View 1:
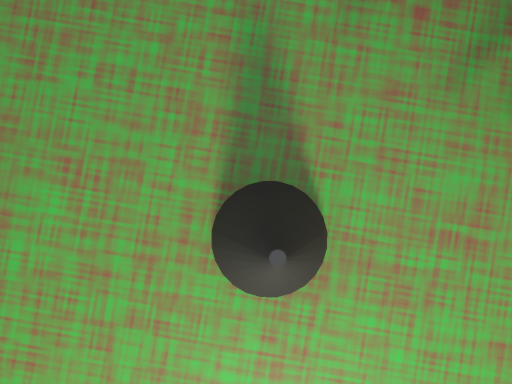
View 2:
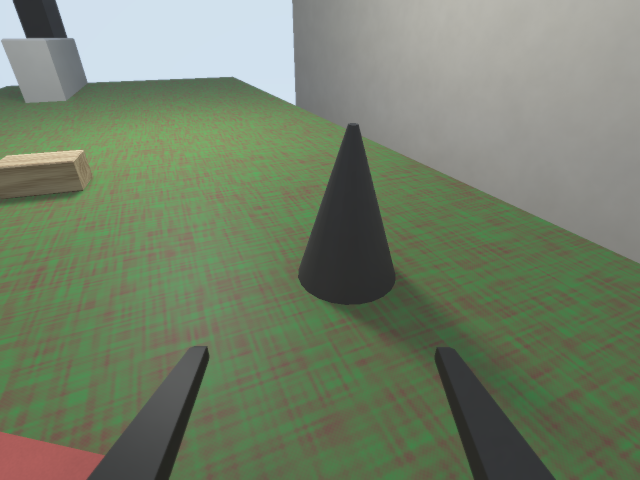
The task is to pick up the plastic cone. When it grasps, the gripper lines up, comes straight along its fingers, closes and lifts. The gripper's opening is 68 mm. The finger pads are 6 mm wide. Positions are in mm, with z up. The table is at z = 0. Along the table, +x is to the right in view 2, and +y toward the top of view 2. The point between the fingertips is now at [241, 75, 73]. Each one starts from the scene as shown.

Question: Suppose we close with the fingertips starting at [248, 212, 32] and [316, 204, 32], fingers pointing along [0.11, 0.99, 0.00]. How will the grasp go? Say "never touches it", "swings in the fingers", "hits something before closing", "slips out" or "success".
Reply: hits something before closing

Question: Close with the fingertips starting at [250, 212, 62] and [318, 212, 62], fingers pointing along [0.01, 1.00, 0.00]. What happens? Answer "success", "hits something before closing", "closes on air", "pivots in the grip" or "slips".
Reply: hits something before closing

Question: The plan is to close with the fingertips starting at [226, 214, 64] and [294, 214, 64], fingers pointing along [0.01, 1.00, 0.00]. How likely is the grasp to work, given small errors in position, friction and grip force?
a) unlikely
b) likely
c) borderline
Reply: c
